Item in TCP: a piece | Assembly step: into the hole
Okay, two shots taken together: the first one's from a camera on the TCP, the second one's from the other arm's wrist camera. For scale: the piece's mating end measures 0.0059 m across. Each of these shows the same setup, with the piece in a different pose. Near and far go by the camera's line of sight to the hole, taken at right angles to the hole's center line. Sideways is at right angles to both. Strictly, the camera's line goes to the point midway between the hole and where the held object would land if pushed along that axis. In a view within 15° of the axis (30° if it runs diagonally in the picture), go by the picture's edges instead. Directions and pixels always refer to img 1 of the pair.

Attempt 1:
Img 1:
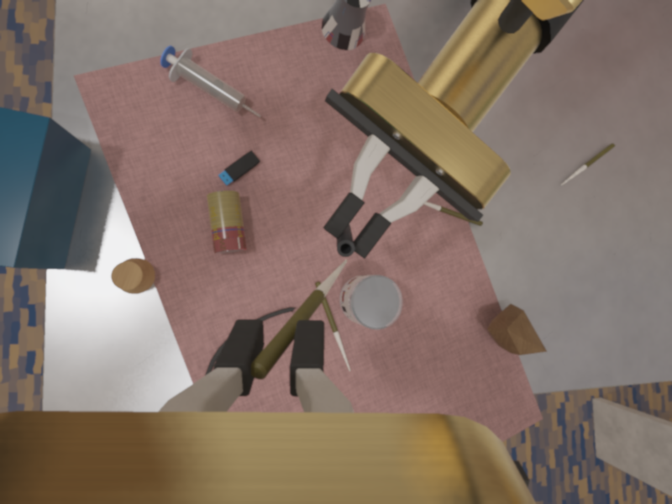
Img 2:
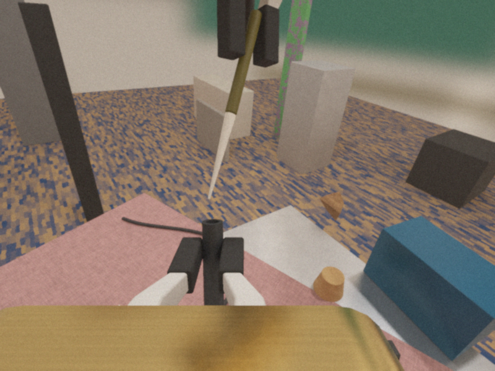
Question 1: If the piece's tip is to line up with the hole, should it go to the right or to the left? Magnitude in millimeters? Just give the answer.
0 mm
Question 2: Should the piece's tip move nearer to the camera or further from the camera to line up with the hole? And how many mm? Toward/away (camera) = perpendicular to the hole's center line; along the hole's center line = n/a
3 mm nearer
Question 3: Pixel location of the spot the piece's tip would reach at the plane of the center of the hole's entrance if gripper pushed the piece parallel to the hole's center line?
(345, 253)
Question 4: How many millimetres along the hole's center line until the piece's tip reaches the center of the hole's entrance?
12 mm

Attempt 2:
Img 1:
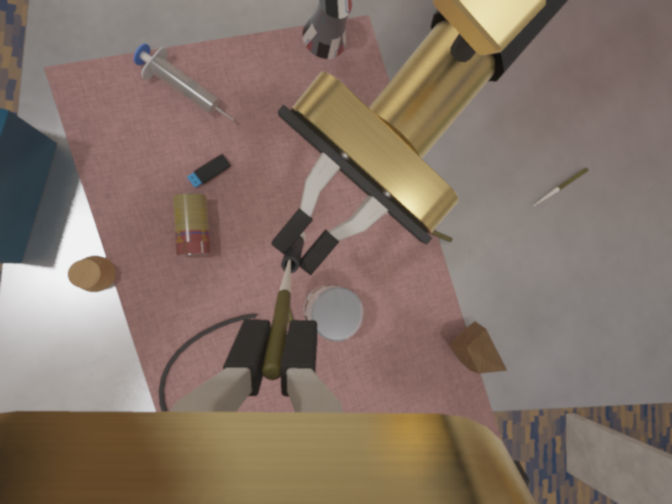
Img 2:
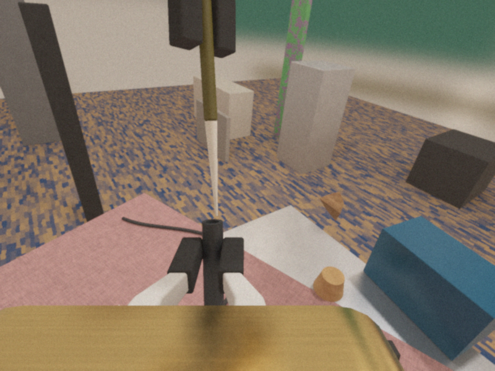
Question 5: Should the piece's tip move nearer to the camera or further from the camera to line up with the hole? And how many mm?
4 mm further
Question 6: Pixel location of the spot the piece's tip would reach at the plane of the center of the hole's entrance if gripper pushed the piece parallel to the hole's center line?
(290, 258)
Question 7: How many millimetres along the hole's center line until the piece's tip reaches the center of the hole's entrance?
4 mm

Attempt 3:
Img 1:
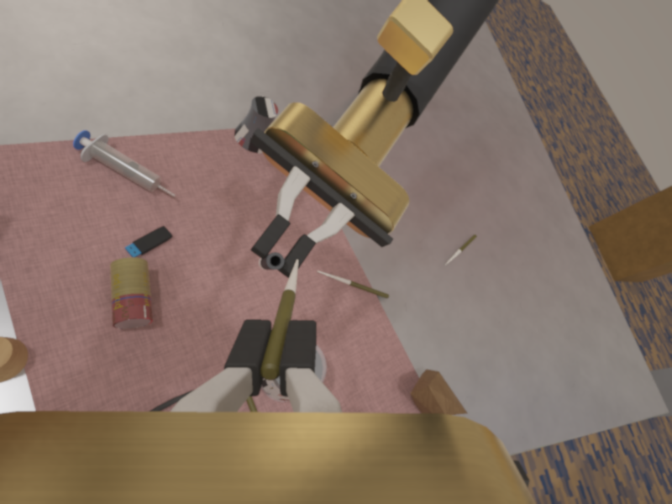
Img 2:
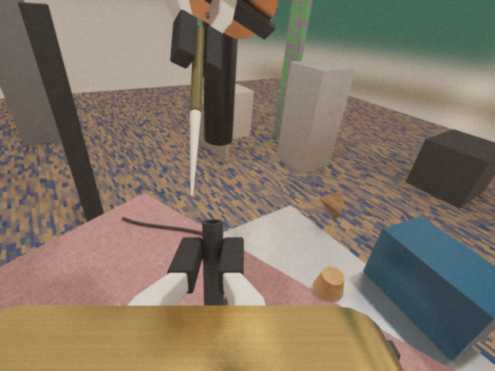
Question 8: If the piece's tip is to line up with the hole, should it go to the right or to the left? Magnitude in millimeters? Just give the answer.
11 mm left
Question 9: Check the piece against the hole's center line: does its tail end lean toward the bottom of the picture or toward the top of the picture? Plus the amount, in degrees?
21.7° down
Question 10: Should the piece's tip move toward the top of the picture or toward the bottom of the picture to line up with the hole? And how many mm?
0 mm
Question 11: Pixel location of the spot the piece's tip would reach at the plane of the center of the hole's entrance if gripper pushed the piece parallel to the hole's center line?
(293, 261)
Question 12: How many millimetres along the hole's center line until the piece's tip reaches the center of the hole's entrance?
15 mm

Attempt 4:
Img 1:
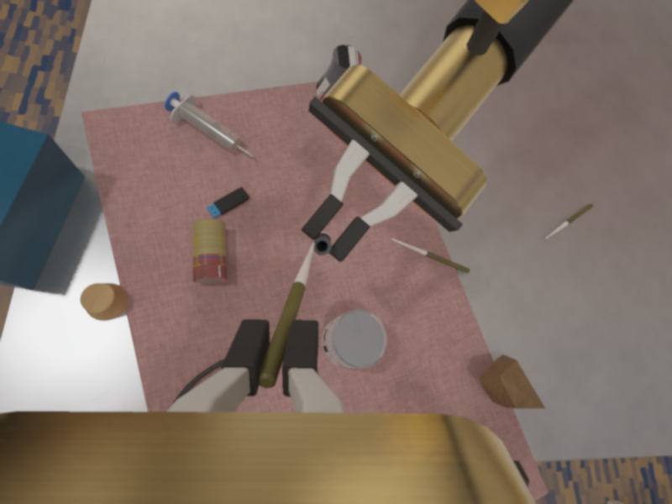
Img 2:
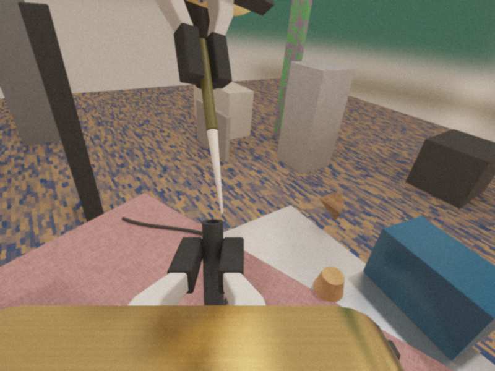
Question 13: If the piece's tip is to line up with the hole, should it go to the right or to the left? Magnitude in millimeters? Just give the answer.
5 mm right
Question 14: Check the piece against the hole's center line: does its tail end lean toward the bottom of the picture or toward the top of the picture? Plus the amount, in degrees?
20.7° down
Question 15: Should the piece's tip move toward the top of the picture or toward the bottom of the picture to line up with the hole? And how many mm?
2 mm down
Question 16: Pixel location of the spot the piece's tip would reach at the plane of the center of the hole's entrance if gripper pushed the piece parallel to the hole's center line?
(313, 243)
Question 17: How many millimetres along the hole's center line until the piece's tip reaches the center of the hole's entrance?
4 mm

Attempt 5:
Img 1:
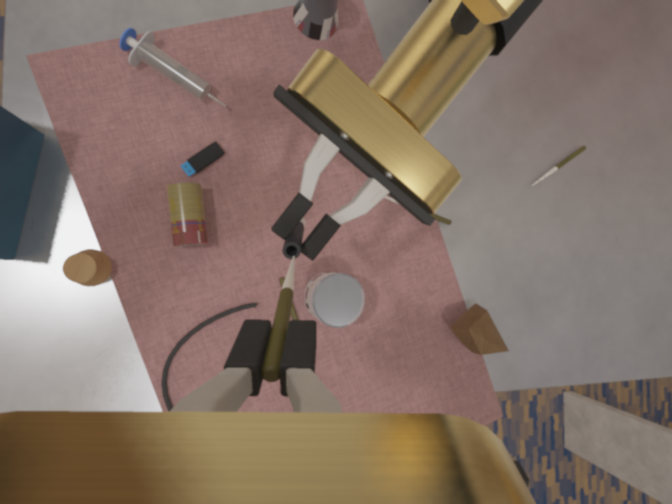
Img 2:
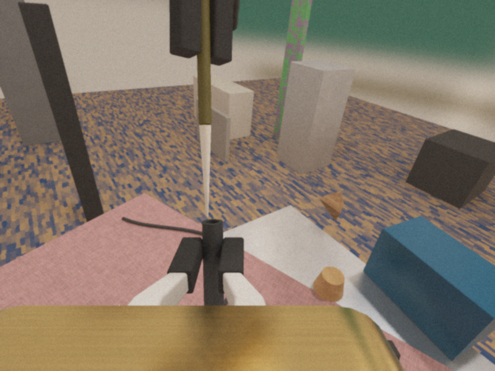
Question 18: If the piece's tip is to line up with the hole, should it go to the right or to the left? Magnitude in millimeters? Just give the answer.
2 mm left
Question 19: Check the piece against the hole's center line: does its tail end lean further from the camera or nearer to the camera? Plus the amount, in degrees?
0.0°
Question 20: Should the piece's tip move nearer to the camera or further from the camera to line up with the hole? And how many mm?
3 mm nearer
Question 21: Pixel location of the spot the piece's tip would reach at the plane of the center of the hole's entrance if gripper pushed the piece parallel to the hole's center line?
(294, 255)
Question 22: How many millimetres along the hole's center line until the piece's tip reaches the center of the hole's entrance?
3 mm

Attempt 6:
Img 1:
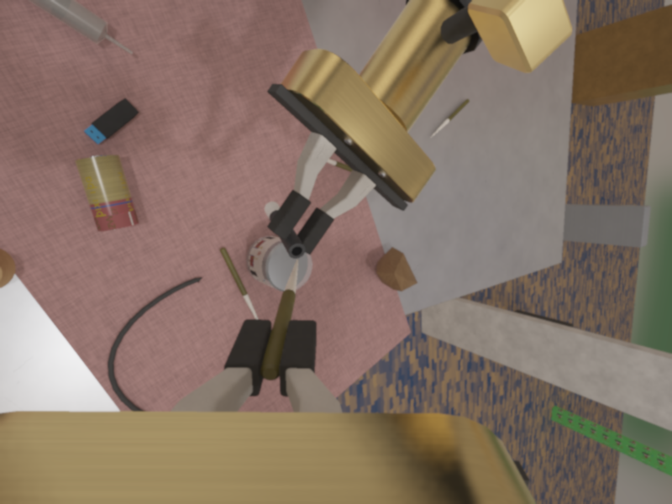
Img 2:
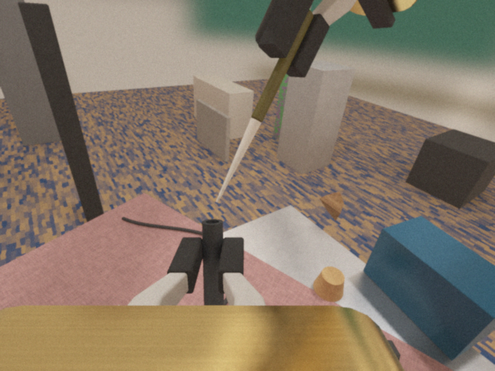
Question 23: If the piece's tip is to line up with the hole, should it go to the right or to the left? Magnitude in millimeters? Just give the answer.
3 mm right
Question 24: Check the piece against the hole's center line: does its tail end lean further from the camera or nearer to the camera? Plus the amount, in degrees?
22.6° nearer
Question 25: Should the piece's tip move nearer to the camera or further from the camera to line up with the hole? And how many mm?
1 mm further
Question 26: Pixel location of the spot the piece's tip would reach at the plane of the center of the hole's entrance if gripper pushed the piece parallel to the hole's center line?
(292, 251)
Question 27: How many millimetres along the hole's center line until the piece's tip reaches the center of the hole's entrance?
10 mm
